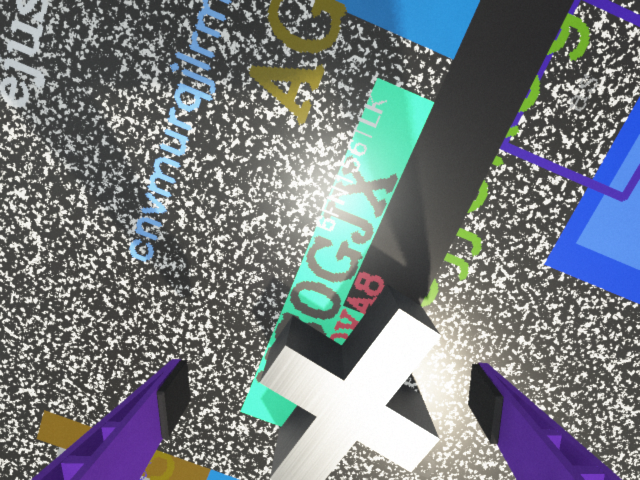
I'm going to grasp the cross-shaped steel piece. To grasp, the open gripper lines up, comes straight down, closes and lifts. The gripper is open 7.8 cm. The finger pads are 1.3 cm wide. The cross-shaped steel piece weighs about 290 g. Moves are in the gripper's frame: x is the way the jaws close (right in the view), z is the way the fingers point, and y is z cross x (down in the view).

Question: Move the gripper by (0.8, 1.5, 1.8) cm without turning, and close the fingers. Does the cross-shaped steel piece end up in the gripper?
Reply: Yes

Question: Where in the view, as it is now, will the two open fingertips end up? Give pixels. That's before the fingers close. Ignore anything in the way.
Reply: (235, 386) and (467, 390)

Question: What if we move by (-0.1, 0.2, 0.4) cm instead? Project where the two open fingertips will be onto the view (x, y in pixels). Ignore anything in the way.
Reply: (191, 376) and (459, 380)

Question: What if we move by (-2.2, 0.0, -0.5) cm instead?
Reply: (102, 388) and (392, 392)
